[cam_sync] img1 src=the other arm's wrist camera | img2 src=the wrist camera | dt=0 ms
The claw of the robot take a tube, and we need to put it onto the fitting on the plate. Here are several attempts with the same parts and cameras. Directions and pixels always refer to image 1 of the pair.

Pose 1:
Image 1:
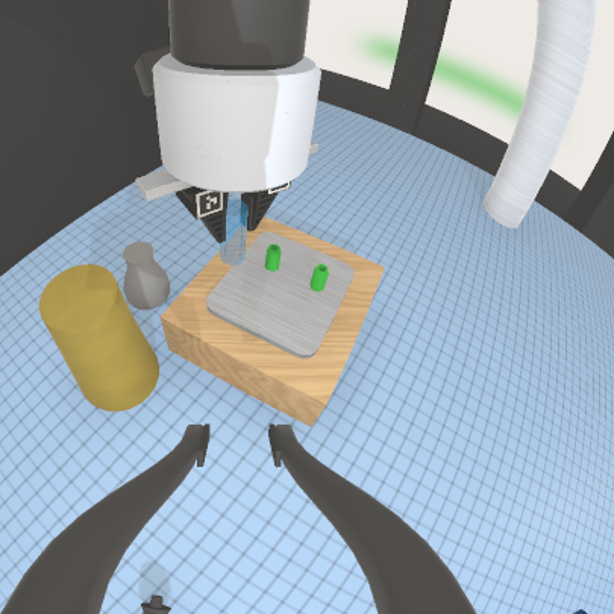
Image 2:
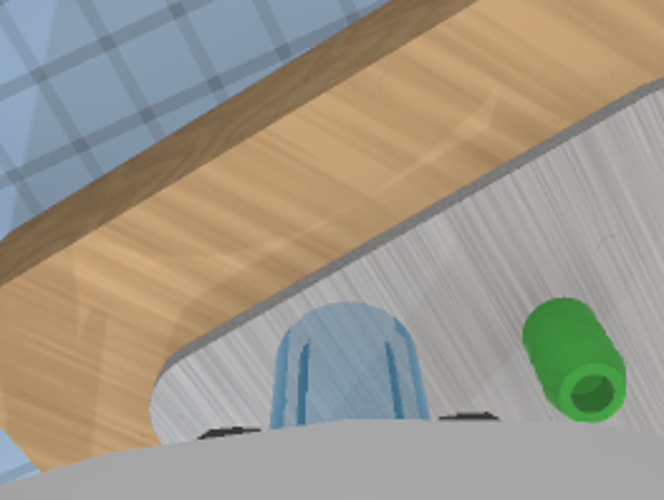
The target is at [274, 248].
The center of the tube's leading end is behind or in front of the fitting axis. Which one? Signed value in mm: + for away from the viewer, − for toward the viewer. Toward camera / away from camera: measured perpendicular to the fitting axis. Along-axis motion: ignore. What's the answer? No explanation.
-13
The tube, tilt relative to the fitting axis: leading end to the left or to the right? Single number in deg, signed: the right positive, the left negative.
0
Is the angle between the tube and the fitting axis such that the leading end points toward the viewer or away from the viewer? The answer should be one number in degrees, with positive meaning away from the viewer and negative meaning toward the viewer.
0
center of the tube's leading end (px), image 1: [232, 256]

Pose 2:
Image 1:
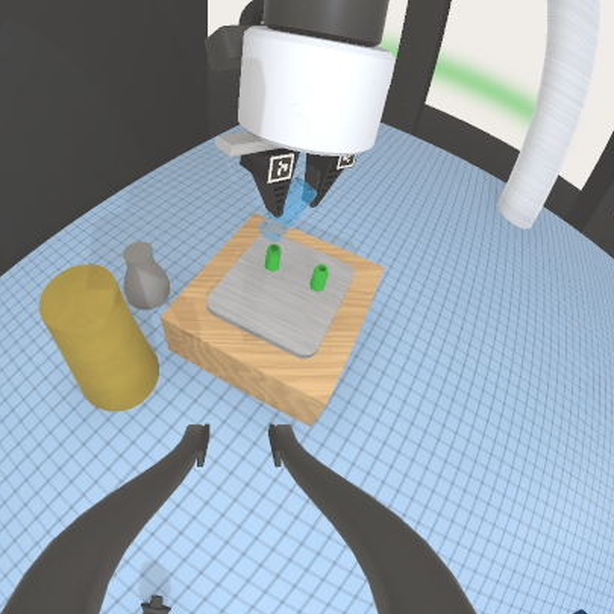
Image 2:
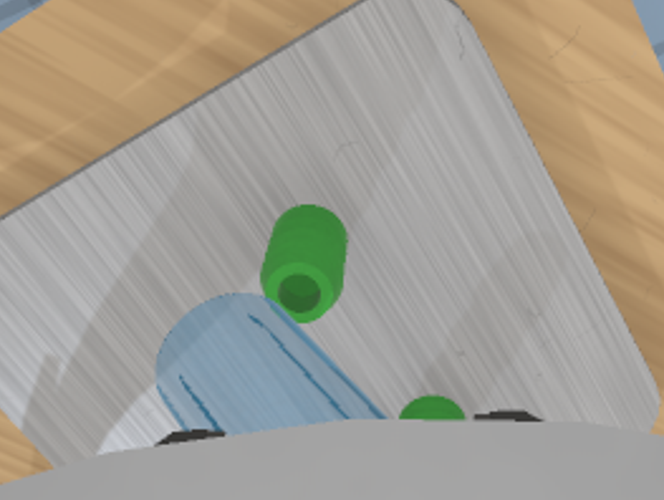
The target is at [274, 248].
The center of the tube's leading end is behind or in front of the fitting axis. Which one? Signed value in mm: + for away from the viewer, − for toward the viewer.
-5
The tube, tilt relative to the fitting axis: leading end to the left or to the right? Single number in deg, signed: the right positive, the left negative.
-28
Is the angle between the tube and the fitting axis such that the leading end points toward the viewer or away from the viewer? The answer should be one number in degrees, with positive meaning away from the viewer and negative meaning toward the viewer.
-16
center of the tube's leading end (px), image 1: [268, 234]

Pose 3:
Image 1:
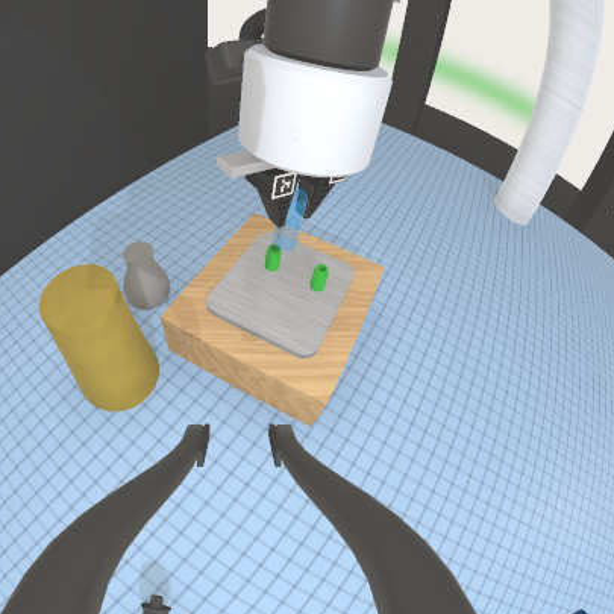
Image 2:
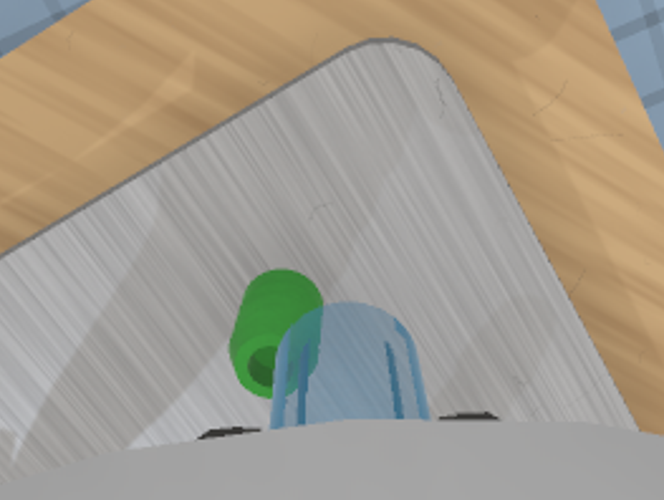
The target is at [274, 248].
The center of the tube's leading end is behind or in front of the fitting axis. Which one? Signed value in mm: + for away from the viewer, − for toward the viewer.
6
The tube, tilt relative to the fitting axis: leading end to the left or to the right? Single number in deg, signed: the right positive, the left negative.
-2
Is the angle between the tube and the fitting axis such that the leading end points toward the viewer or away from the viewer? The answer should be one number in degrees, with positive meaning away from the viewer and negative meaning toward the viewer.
-2
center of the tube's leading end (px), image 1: [284, 242]

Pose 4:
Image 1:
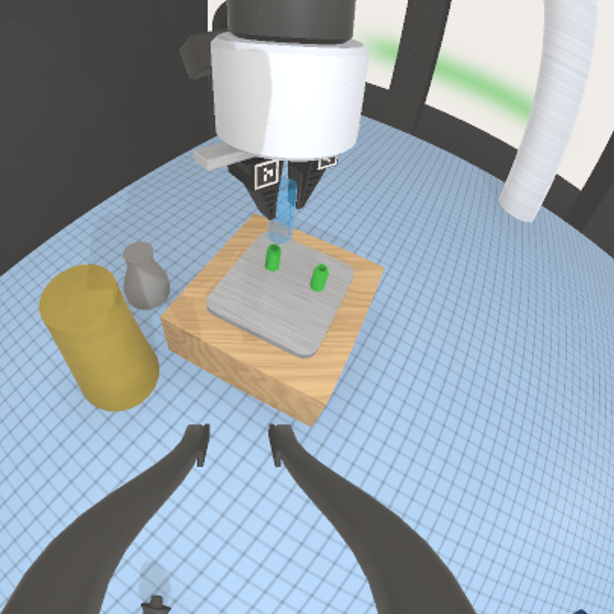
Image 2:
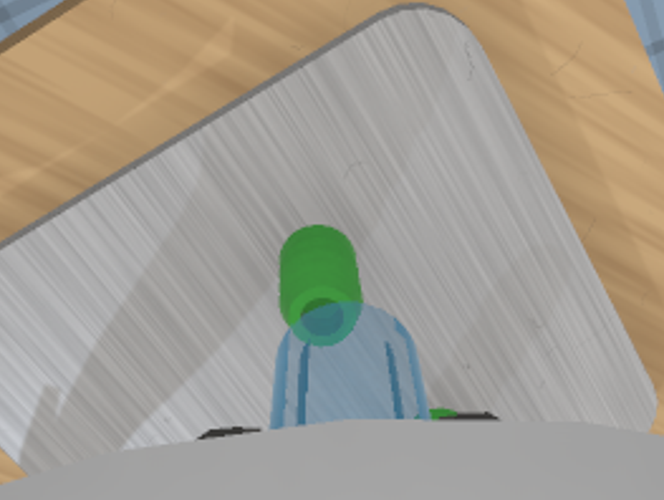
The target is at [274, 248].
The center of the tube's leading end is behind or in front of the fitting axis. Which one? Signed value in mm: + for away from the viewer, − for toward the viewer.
1
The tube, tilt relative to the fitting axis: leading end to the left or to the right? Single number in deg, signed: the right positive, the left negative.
3
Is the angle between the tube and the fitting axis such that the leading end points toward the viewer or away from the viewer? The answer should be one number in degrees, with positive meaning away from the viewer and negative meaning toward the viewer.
-1
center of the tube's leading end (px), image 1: [280, 236]

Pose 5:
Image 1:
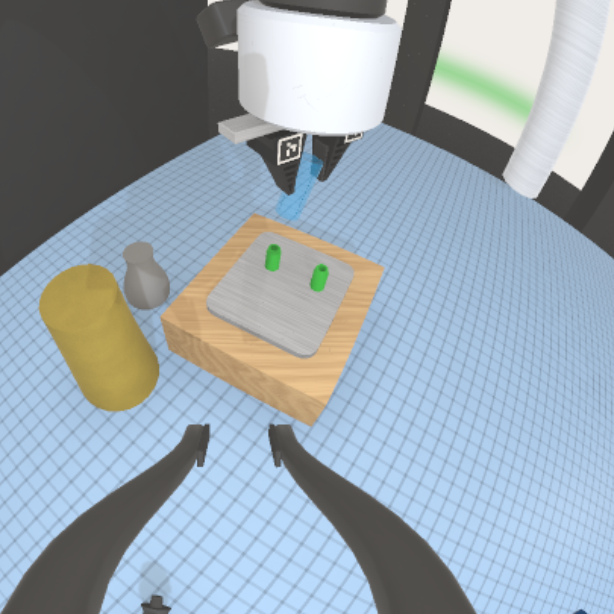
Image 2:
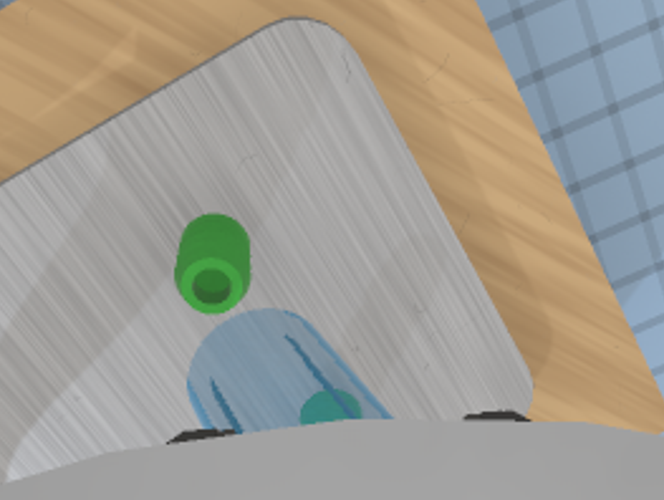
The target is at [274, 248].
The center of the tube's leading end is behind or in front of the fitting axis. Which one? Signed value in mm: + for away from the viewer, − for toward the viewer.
4
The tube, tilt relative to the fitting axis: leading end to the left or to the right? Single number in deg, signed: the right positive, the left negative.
-13
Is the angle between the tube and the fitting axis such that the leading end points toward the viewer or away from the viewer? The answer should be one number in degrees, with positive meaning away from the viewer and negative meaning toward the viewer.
-9
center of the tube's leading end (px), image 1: [287, 213]
